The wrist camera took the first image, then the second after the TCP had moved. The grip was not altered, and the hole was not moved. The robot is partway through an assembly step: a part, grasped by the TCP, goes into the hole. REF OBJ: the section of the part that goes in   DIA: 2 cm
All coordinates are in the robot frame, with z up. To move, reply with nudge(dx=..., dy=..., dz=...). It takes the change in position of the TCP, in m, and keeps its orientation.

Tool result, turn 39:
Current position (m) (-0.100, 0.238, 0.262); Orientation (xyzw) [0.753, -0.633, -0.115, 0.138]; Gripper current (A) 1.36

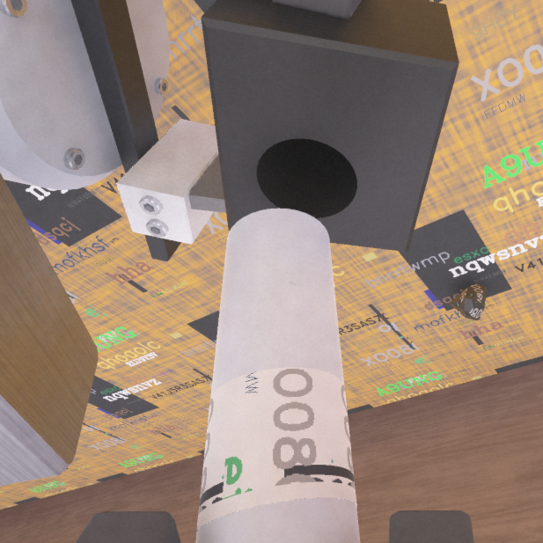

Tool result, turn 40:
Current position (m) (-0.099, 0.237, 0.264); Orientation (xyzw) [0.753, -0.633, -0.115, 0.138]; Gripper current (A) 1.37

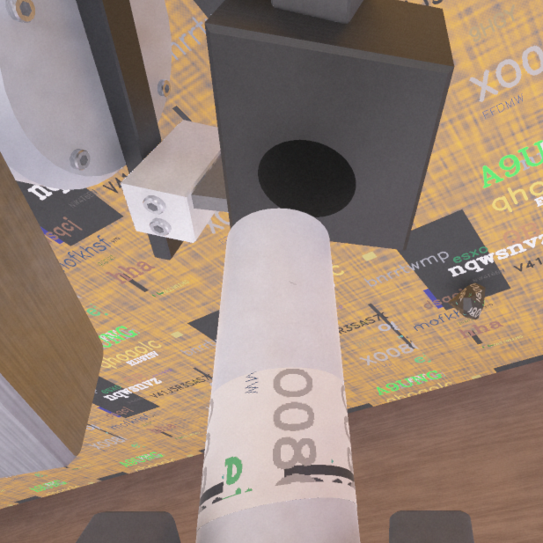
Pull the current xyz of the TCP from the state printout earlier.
(-0.099, 0.237, 0.264)

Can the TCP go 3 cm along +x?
nudge(dx=0.030, dy=0.000, dz=0.000)

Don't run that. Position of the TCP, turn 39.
(-0.100, 0.238, 0.262)
